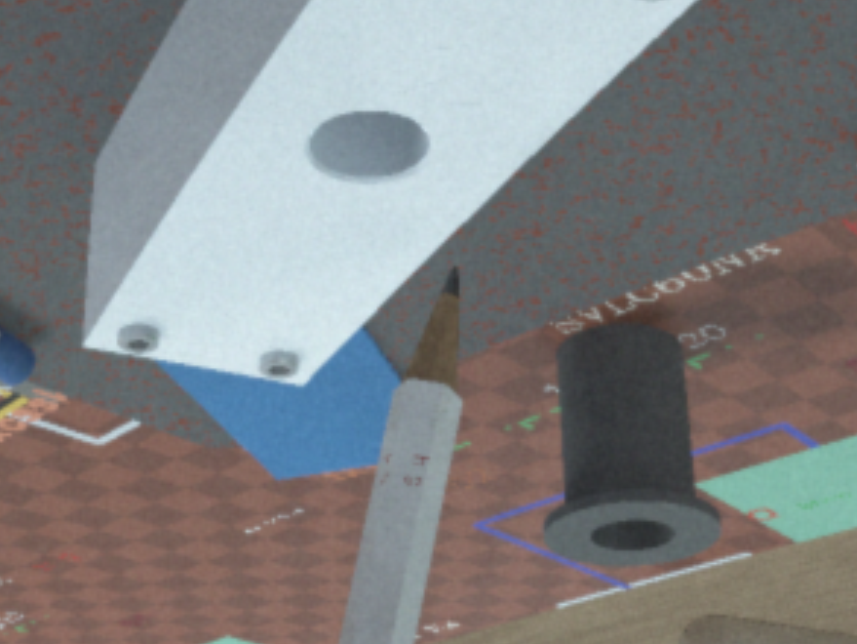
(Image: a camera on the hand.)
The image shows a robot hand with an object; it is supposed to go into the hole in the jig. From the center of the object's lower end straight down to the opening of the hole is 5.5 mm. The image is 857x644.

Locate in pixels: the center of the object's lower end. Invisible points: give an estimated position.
[455, 267]
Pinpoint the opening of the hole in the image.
[369, 148]
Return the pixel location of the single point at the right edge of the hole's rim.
[429, 146]
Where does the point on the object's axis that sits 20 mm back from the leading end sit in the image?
[420, 433]
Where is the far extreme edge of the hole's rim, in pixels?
[372, 181]
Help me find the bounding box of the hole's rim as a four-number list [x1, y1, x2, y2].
[309, 113, 429, 181]
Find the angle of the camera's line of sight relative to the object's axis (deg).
59°
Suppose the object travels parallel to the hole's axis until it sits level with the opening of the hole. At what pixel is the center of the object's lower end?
[453, 225]
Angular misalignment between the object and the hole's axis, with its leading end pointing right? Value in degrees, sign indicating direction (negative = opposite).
12
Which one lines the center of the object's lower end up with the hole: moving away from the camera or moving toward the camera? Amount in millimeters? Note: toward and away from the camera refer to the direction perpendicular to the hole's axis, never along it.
Toward, 14.7 mm
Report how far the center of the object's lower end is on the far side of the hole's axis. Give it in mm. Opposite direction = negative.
14.7
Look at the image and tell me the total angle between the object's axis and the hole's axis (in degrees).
12°
